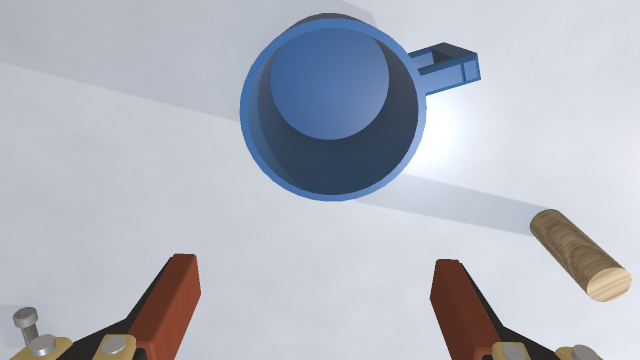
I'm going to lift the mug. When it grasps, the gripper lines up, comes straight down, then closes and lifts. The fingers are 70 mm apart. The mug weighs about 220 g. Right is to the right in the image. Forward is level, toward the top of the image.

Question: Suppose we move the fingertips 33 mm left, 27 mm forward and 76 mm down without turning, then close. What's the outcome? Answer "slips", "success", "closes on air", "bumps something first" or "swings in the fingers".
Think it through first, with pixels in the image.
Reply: Open fingertips: (166, 118) and (323, 121)
Their height above the table: 80 mm
Way in: clear.
The fingers overlap it by 6 mm from their tips.
Width at the pads: 4 mm
Once gripped, the pads press on it head-on.
Weight: about 220 g
Center of mass: (341, 91), 44 mm horizontally from the middle of where it's gripped
The pads can hold that.
Answer: success

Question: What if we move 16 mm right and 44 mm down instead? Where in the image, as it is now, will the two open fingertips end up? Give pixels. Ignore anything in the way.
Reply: (269, 206) and (444, 209)

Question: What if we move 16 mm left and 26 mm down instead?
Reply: (174, 229) and (369, 234)

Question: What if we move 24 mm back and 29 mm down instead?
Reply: (227, 277) and (406, 280)
